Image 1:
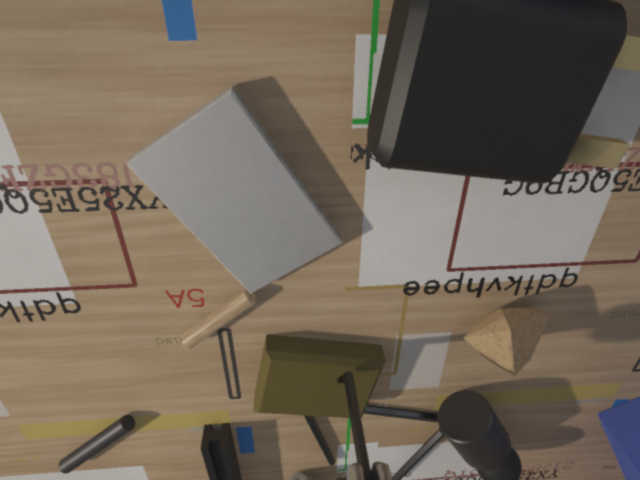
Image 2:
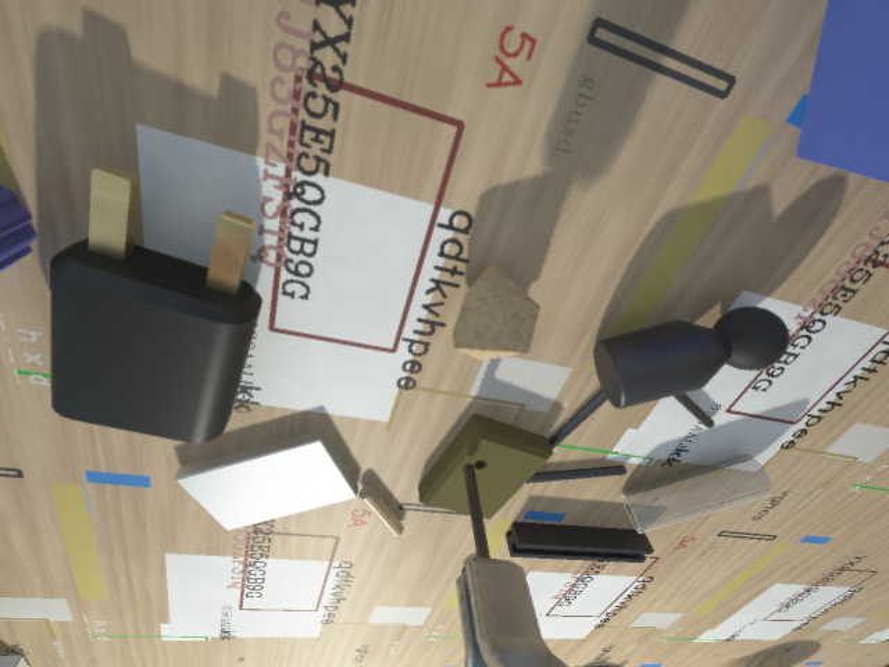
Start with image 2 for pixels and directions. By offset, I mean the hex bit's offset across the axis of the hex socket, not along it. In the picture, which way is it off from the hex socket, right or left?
left

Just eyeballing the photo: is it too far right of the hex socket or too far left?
It's too far left.

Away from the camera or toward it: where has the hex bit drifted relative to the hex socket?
Toward it

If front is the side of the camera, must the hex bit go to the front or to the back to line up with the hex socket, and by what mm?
To the back, 3.3 mm.

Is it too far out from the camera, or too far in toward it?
Too far in toward the camera, 3.3 mm.
